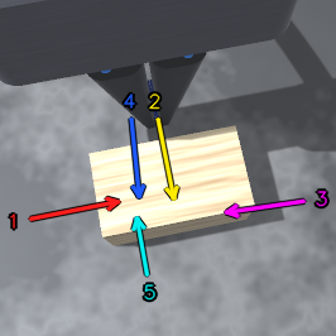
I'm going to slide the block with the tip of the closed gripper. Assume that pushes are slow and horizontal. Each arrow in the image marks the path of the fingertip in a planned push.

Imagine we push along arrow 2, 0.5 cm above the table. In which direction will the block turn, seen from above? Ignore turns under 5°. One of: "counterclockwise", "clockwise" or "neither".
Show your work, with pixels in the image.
The push goes from (158, 119) to (173, 198).
In the image, it goes mostly down.
The center of mass is at (172, 188). Projected to the push's height, it's at (172, 193).
The push's line passes through the center of mass.
Pushing down, through the center of mass, slides it with almost no turn.
Answer: neither
